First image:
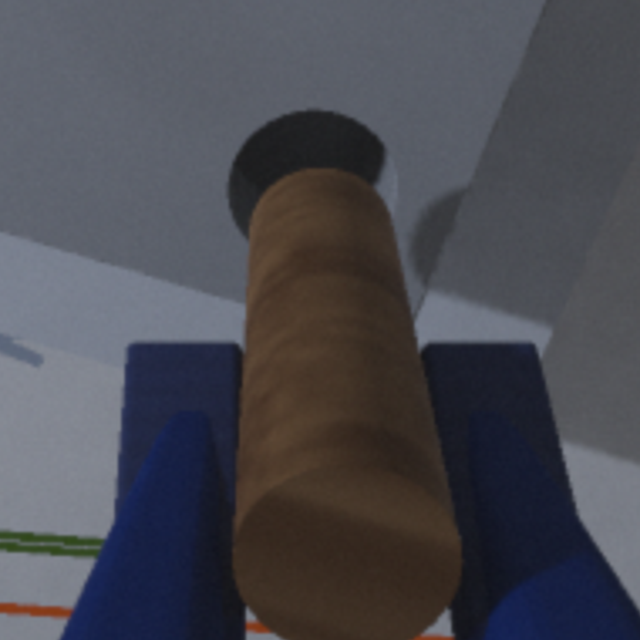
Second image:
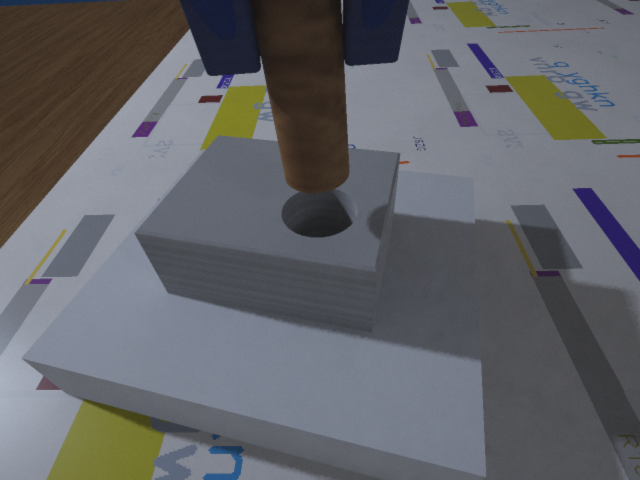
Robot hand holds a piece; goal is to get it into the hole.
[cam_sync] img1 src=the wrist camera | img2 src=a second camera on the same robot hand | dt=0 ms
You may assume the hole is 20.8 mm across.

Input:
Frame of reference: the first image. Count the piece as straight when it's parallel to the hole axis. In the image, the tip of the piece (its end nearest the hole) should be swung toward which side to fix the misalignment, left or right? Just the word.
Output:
left
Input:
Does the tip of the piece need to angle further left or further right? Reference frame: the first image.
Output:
Further left
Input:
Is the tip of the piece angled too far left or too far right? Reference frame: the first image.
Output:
Too far right
